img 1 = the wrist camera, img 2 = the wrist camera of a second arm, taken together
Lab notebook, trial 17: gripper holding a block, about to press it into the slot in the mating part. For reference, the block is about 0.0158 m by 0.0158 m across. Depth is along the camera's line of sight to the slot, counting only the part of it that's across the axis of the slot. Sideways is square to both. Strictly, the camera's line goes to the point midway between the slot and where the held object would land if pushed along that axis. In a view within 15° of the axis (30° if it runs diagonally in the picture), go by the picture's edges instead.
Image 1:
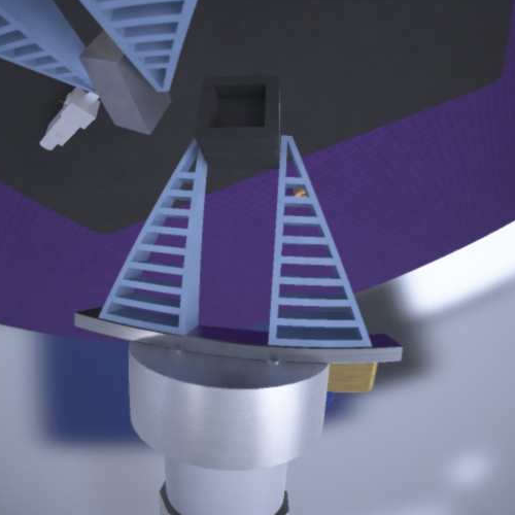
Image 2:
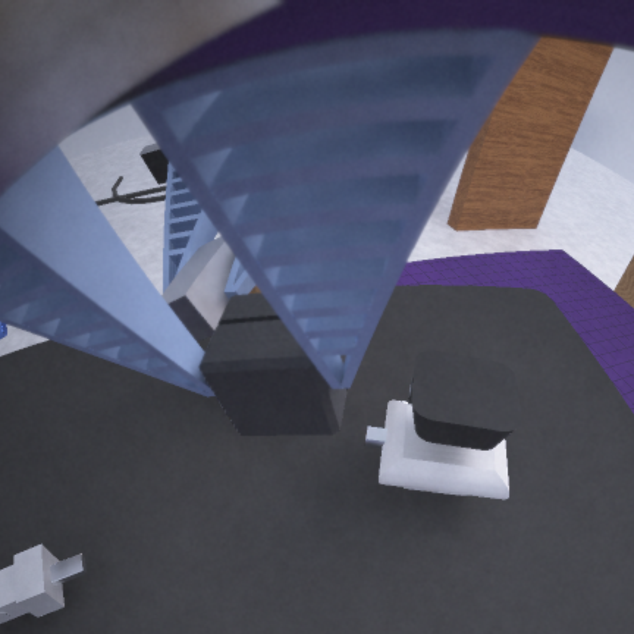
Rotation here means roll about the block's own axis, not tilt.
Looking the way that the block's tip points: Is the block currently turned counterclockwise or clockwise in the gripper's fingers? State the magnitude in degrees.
clockwise, 18 degrees
